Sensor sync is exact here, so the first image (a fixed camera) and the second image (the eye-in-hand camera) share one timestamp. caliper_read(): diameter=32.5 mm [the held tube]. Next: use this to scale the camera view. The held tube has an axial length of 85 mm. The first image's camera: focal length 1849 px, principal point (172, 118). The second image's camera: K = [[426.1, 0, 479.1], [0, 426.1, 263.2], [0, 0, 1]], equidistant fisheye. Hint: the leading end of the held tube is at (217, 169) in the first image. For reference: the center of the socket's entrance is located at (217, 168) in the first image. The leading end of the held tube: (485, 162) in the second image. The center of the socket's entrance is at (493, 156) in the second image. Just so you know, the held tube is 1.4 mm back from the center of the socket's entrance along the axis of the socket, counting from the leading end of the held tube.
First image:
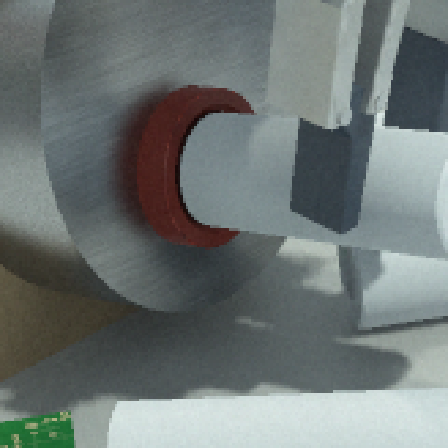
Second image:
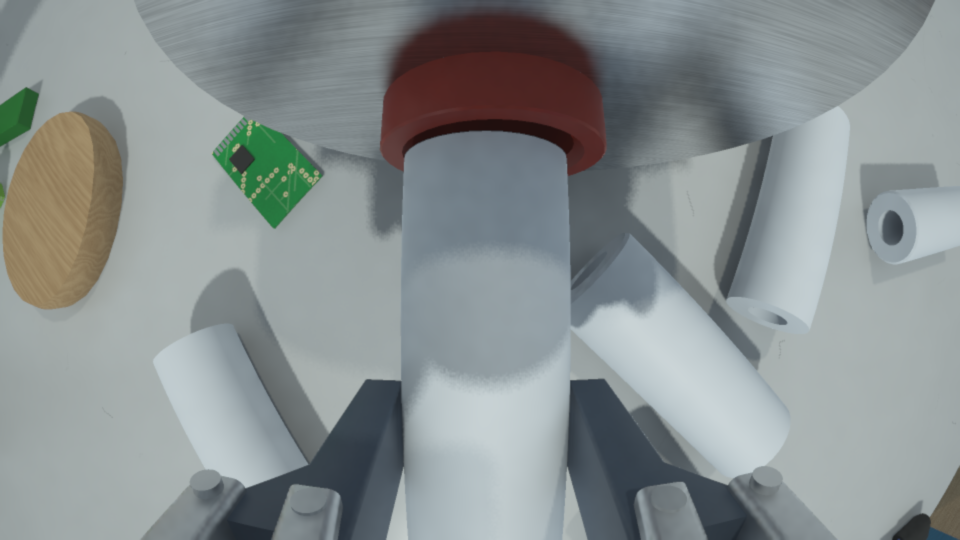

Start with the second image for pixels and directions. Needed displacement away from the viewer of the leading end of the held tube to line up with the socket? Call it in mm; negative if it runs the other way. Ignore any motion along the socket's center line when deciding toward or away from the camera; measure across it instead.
0.5
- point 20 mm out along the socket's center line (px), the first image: (272, 174)
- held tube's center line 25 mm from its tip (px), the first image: (287, 177)
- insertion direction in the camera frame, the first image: [-0.76, -0.07, 0.65]
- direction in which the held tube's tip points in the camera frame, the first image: [-0.76, -0.07, 0.65]
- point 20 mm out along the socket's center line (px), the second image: (493, 253)
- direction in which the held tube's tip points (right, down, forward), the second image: [0.00, -1.00, 0.09]
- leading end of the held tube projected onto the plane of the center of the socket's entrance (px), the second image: (485, 155)
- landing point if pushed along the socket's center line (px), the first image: (213, 168)
